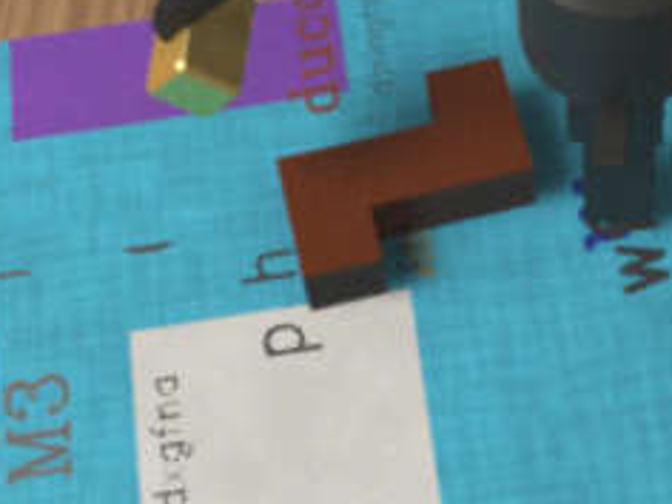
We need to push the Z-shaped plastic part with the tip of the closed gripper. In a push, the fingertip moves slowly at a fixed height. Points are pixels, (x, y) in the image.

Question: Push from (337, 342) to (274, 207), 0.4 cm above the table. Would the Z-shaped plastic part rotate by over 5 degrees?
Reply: Yes.

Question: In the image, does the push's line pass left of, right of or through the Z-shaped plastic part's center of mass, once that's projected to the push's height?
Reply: Left of it

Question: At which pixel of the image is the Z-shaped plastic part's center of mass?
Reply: (406, 181)

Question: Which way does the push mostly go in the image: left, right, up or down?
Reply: up
